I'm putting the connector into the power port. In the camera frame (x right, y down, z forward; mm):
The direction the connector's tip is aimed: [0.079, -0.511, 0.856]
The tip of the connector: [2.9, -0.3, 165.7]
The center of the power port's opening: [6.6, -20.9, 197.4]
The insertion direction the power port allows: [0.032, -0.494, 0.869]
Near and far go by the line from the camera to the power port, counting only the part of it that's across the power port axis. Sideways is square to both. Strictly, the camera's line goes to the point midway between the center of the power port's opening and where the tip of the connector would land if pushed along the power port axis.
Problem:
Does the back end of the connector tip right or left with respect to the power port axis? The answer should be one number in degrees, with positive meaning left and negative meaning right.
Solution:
2.7

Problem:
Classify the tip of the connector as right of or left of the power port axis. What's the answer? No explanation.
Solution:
Left

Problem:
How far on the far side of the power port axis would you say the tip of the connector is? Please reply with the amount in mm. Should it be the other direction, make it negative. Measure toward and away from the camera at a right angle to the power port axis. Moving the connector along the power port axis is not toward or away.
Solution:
2

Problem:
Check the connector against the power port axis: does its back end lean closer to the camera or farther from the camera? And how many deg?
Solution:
1.2 degrees farther
